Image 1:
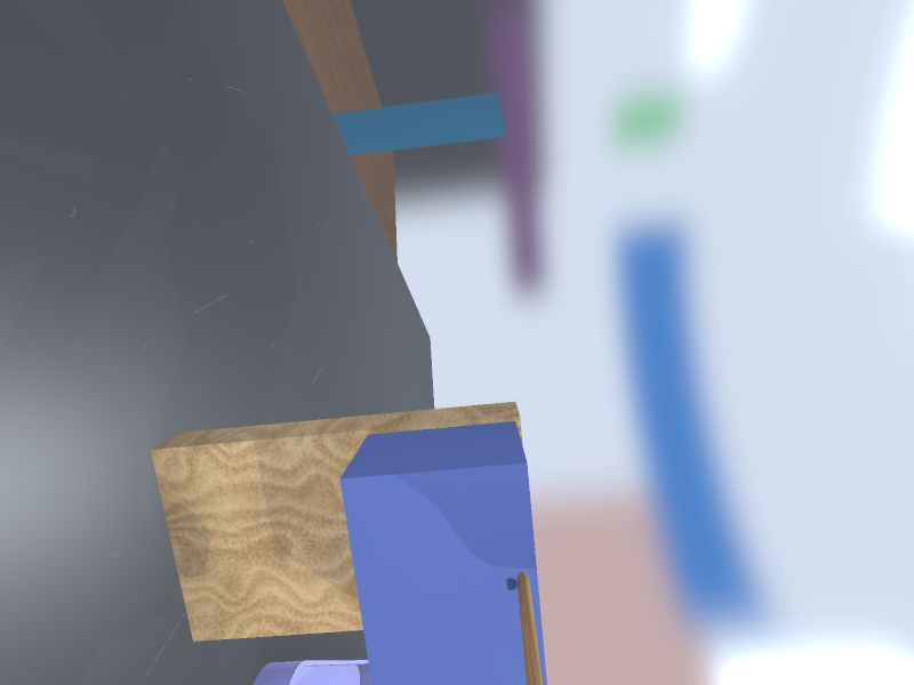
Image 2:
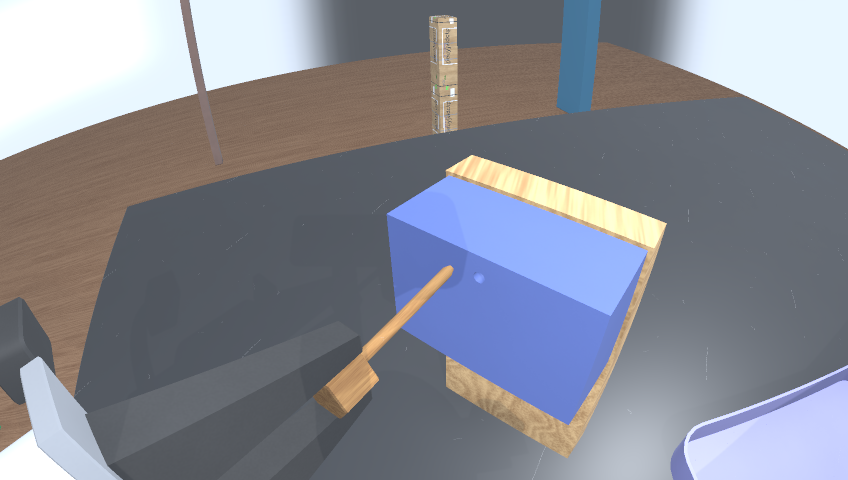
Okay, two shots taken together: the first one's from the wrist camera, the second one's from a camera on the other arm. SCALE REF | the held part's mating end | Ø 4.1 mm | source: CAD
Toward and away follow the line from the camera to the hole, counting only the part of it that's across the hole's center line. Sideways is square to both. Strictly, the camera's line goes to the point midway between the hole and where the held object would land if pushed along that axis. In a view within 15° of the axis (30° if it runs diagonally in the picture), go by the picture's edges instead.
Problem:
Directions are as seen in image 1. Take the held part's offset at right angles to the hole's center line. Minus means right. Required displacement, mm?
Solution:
4.5 mm
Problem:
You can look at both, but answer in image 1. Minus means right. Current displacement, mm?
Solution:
-4.5 mm
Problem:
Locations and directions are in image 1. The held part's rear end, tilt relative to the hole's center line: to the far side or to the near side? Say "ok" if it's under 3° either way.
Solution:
far side
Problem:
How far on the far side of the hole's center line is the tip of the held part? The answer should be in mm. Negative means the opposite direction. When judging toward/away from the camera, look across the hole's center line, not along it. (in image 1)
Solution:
-8.2
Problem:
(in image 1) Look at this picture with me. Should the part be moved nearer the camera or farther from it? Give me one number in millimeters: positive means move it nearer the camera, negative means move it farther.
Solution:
-8.2 mm
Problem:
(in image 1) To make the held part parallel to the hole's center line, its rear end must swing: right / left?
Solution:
right
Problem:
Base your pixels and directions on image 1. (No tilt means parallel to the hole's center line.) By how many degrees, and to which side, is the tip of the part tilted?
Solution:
2.0° to the right
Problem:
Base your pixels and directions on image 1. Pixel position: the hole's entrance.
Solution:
[510, 584]
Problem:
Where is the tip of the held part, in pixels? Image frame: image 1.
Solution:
[522, 574]
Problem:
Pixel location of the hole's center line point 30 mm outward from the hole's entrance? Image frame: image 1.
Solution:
[519, 657]
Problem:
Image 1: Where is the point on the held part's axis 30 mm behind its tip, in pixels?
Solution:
[531, 656]
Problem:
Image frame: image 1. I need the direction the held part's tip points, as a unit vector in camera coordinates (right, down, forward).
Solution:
[0.06, -0.23, 0.97]
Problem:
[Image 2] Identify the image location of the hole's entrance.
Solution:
[479, 277]
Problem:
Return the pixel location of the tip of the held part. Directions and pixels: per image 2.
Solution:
[450, 268]
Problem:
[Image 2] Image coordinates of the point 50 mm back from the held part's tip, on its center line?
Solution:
[357, 362]
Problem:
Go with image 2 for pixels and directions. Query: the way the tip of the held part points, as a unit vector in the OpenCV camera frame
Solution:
[0.58, -0.52, 0.63]
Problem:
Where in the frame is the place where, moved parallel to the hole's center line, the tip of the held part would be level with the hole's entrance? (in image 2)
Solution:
[460, 259]
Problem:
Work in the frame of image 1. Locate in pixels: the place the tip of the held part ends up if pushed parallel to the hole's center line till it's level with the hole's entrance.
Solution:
[520, 562]
